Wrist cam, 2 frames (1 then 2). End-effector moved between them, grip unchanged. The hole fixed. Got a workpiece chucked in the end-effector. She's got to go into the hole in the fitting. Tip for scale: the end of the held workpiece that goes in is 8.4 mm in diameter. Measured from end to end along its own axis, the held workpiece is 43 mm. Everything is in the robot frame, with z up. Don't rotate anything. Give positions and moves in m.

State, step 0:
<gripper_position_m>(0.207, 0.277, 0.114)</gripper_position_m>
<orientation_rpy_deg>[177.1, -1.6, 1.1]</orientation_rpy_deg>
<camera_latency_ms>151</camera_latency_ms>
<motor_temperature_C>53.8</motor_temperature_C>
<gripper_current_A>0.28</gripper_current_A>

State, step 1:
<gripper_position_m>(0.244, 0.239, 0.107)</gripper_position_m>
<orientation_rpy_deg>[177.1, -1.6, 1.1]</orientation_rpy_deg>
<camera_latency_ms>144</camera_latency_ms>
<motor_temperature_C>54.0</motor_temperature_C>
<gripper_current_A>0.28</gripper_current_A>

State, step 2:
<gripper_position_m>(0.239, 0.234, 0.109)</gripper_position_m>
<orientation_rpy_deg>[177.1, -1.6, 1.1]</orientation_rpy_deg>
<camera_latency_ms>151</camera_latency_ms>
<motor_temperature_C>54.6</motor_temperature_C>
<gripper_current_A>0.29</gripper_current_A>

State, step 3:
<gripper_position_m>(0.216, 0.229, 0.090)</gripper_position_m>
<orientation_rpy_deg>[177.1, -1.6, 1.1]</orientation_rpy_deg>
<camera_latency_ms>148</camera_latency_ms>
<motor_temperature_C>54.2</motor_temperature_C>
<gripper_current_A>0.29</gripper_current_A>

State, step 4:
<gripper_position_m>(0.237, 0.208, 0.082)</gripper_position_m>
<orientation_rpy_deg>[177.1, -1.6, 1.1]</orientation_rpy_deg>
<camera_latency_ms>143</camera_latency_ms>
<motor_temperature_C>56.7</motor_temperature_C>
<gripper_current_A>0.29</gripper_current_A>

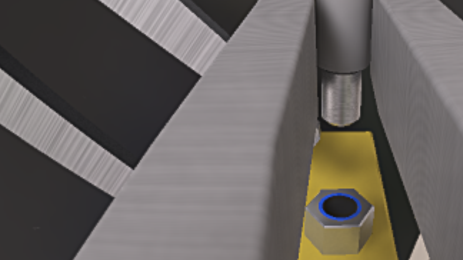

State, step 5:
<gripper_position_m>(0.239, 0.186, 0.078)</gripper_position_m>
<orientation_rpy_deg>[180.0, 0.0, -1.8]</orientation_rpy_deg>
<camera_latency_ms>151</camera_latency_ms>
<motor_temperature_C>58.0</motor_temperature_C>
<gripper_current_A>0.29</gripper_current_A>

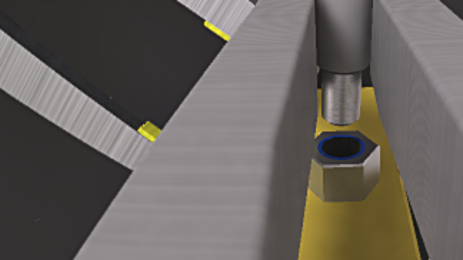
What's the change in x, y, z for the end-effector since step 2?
(0.000, -0.048, -0.031)

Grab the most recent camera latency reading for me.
151 ms
